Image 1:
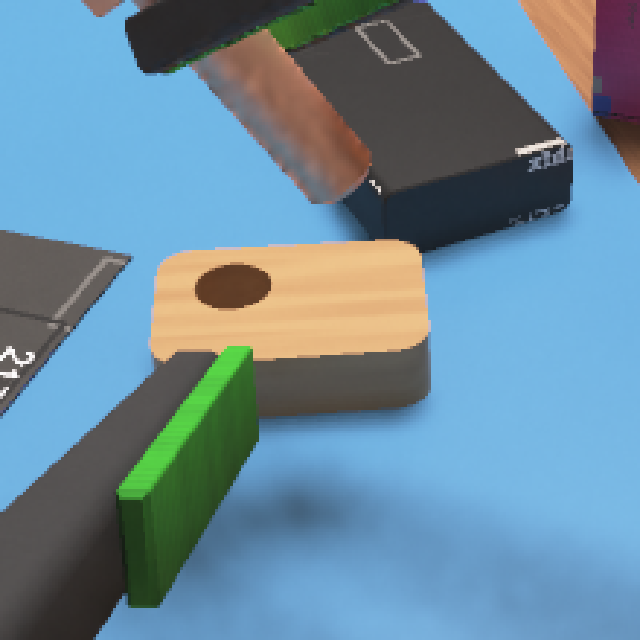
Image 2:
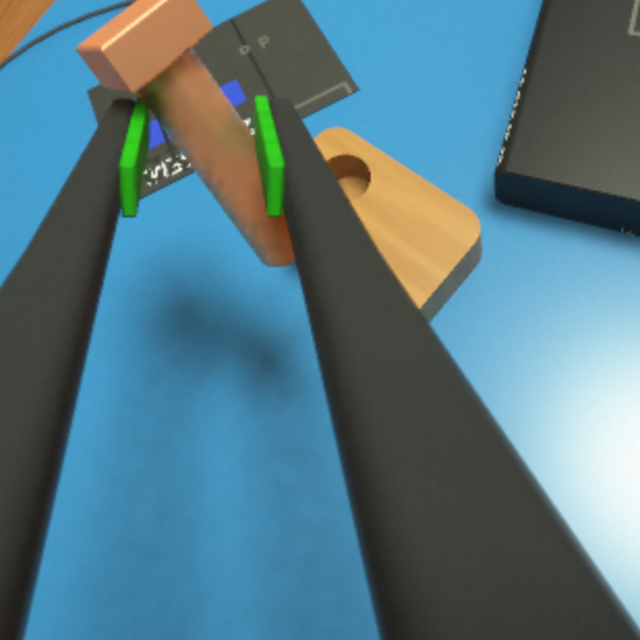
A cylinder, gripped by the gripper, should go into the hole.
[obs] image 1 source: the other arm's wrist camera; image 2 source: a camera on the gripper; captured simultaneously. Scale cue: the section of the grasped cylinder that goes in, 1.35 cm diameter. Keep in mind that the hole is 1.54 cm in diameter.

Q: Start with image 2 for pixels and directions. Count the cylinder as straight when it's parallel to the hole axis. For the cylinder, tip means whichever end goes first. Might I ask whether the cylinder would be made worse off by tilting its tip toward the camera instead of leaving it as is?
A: Yes

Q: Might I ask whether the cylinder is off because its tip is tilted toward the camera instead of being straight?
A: Yes

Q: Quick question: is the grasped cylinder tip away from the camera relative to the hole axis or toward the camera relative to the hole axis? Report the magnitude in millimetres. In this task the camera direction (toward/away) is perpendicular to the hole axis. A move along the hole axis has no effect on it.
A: Toward, 36 mm

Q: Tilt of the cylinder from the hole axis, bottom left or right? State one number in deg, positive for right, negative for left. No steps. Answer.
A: +10

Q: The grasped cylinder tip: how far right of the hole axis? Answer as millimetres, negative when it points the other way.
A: -18
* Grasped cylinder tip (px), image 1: [345, 182]
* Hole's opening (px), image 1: [232, 286]
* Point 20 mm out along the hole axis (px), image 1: [222, 205]
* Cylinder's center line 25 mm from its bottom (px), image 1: [252, 75]
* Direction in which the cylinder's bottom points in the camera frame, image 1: [0.52, 0.67, 0.53]
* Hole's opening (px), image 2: [343, 178]
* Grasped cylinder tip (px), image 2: [291, 248]
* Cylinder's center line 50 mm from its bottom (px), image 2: [154, 56]
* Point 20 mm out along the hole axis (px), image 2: [330, 142]
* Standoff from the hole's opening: 46 mm
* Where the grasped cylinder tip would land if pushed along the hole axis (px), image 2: [332, 321]
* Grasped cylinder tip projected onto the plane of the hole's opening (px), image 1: [359, 382]
